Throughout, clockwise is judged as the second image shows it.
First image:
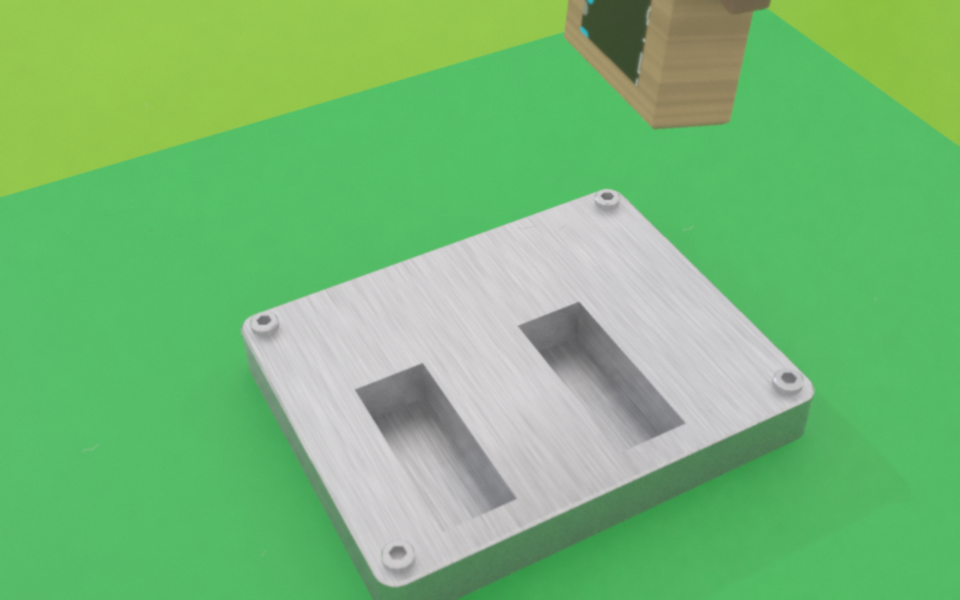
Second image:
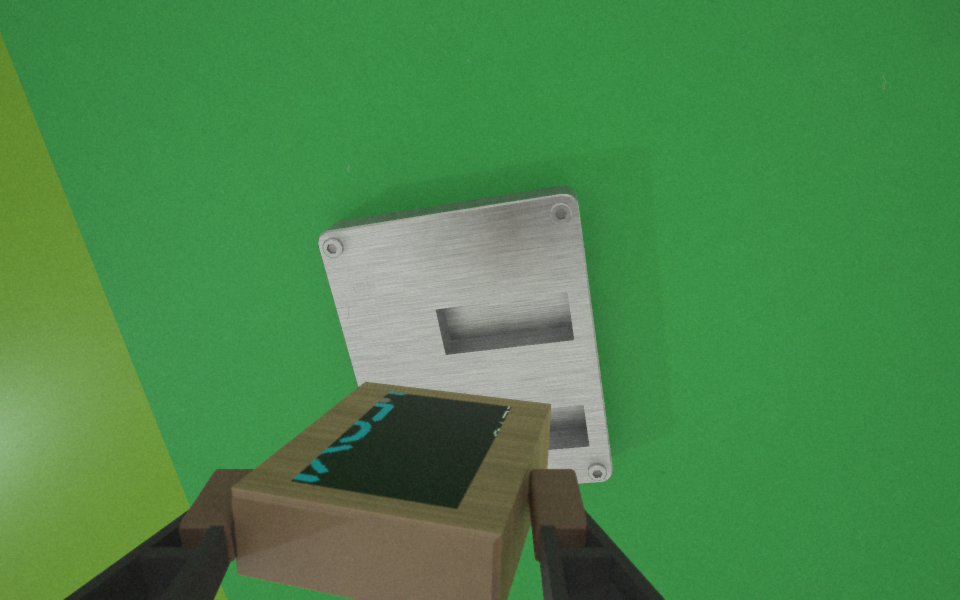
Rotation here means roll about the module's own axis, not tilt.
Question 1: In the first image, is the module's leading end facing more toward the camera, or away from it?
away

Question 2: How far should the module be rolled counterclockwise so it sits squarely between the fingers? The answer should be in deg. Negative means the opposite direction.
+2
